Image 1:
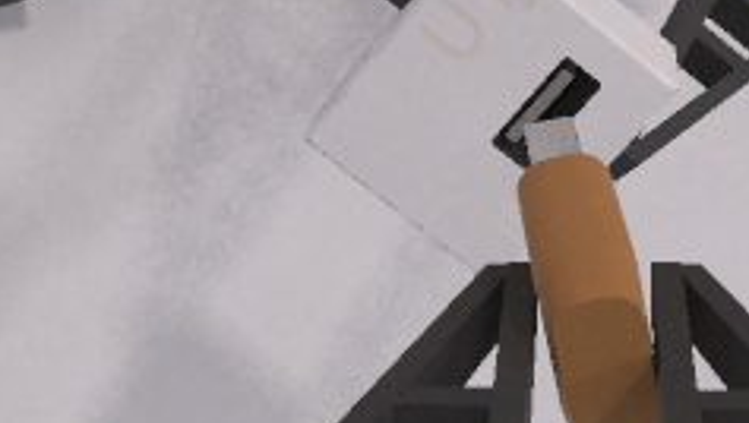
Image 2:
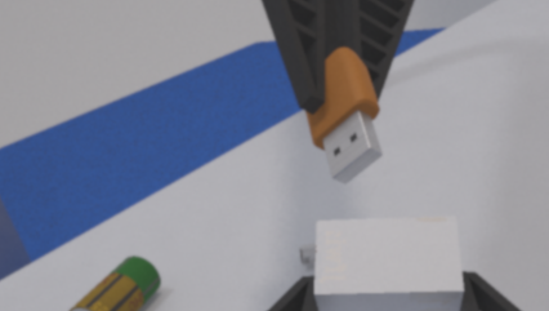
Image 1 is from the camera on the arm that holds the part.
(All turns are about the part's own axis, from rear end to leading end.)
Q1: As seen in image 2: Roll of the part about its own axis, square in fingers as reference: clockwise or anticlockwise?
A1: Clockwise

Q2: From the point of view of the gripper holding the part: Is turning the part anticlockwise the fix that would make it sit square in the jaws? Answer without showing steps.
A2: No

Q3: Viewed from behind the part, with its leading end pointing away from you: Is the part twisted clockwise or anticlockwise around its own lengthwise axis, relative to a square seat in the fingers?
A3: Anticlockwise
